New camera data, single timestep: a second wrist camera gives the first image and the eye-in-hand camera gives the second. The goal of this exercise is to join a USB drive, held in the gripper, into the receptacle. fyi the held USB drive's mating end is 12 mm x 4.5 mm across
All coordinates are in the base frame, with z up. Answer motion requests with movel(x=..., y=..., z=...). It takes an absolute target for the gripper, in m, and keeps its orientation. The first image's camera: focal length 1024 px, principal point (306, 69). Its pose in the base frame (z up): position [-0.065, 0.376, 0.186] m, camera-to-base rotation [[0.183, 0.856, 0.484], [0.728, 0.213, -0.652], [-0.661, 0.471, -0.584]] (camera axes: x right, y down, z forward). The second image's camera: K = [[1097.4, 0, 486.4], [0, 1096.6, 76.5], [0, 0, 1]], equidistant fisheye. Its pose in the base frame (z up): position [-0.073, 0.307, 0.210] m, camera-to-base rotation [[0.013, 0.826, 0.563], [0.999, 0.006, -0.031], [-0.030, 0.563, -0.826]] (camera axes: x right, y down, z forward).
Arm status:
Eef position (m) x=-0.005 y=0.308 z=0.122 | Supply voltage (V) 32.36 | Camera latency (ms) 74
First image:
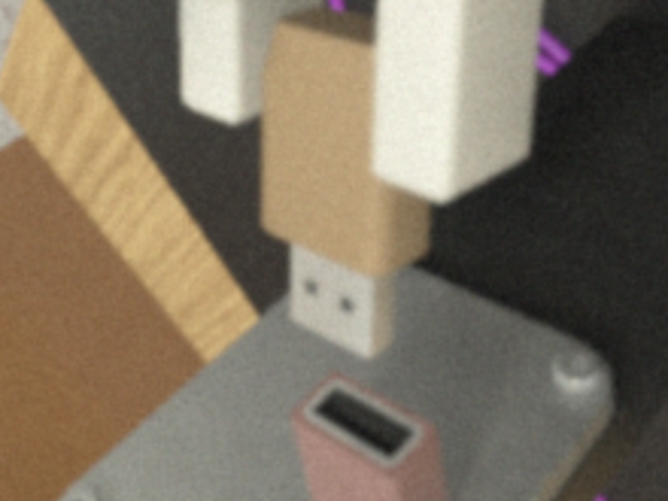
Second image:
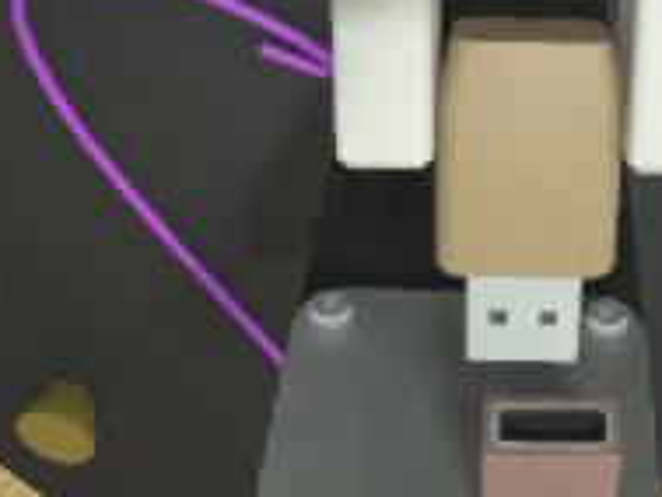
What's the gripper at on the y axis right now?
0.308
